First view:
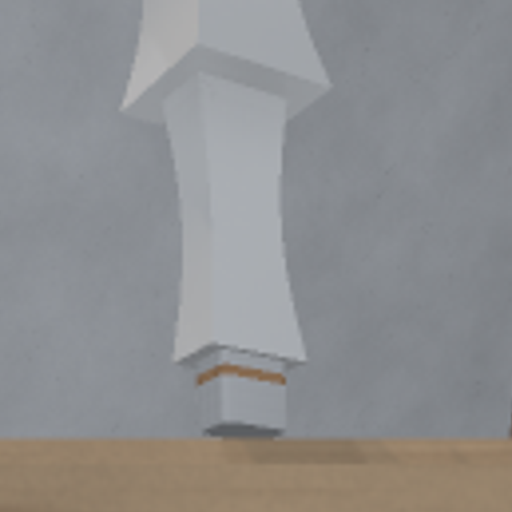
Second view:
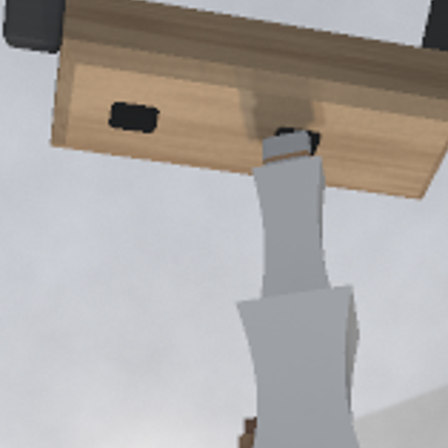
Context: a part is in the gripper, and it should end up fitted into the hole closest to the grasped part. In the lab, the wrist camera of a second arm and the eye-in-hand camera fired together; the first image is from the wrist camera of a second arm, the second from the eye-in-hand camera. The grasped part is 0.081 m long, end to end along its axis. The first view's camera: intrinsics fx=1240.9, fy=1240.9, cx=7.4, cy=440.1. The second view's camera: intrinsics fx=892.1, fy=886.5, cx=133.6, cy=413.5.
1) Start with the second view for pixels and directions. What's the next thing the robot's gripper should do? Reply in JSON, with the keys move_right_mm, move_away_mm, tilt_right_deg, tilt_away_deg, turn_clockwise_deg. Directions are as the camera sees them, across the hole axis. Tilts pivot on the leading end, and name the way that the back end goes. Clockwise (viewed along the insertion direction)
{"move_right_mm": 1.3, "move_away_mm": 0.9, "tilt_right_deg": 5, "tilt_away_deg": -10, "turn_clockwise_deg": 27}
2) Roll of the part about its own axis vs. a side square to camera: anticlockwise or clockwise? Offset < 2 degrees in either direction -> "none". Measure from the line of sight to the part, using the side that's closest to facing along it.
anticlockwise
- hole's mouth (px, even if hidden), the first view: (223,446)
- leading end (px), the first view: (243,432)
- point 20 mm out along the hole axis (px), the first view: (219,198)
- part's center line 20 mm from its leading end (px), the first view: (230,203)
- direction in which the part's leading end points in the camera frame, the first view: [0.00, 0.96, -0.29]
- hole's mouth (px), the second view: (295,142)
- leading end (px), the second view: (286,144)
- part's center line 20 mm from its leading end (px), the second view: (294,257)
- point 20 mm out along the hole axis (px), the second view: (314,233)
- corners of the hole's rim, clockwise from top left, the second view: (277,125), (323,132), (313,158), (268,151)
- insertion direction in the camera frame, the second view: [-0.01, -0.78, 0.63]
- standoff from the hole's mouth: 1.1 mm
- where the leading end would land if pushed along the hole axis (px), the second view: (285,139)
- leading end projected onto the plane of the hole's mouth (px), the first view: (243,446)
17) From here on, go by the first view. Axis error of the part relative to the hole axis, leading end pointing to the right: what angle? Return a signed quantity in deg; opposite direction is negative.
2
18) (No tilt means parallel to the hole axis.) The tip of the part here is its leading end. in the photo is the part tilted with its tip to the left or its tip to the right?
right
